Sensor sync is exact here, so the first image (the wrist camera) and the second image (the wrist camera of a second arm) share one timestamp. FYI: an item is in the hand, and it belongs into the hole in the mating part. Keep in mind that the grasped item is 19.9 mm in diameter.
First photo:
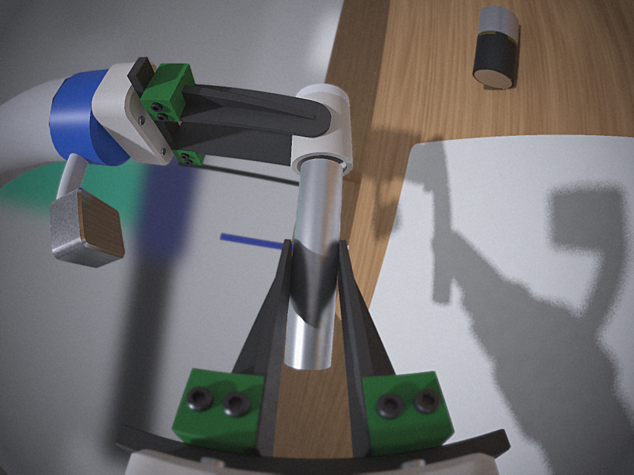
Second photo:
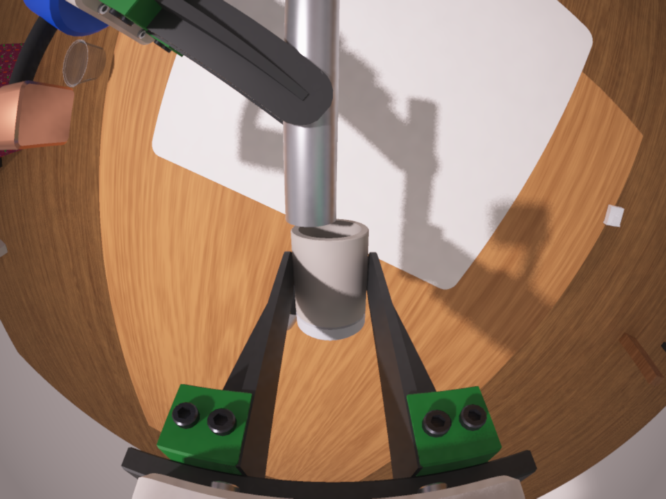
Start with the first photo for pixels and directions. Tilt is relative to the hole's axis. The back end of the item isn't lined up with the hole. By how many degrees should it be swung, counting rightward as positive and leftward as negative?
+4°
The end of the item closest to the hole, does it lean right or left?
It leans right.
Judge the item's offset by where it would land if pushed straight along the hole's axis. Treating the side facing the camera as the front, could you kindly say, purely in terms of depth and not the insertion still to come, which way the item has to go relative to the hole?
Toward the back
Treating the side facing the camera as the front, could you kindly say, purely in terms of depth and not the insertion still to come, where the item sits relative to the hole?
In front of it
